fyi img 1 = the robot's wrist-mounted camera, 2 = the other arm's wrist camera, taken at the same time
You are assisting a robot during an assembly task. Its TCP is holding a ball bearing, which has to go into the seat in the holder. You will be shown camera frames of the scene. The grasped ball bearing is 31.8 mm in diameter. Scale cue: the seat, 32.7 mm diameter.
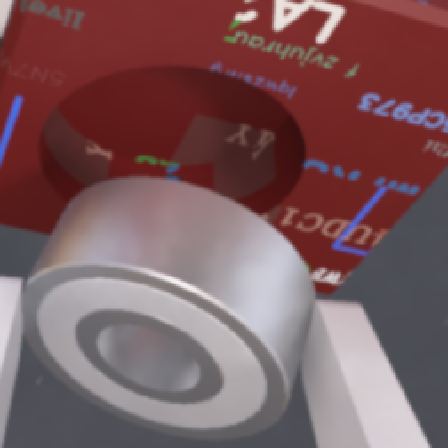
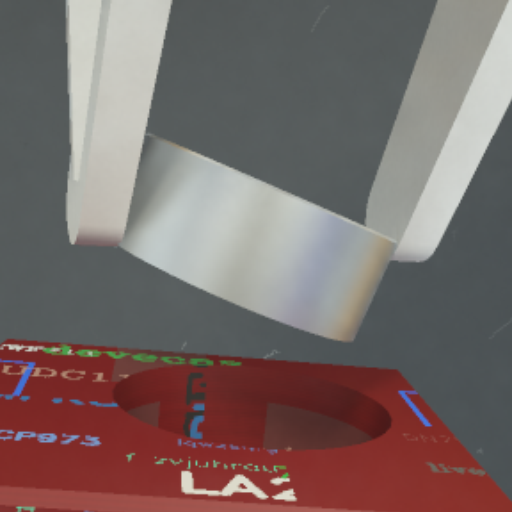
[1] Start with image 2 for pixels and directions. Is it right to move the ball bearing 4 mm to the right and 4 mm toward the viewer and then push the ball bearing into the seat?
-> Not yet. Swing the ball bearing's back end 18° to the left and 4° toward the viewer, pivoting on its leading end. Then make that move, and slide it straight in.
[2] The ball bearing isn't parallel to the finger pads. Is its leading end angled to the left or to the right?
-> Left
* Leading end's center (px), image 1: [183, 272]
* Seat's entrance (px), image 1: [171, 159]
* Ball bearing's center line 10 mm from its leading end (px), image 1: [155, 341]
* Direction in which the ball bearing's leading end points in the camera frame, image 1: [0.33, -0.68, 0.66]
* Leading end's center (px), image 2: [230, 285]
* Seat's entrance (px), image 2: [251, 401]
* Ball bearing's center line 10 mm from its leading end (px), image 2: [264, 206]
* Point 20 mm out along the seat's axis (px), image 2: [269, 231]
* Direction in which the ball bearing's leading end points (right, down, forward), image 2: [-0.39, 0.90, 0.17]
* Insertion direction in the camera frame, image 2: [-0.09, 0.97, 0.24]
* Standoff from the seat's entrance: 13 mm
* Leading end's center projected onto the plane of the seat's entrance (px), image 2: [220, 388]
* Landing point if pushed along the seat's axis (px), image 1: [185, 188]
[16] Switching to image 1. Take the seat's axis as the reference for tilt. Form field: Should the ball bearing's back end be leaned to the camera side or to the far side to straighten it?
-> The back end should be leaned 4° to the far side.
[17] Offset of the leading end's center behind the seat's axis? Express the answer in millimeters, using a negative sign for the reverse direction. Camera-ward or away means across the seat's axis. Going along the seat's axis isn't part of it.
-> 6
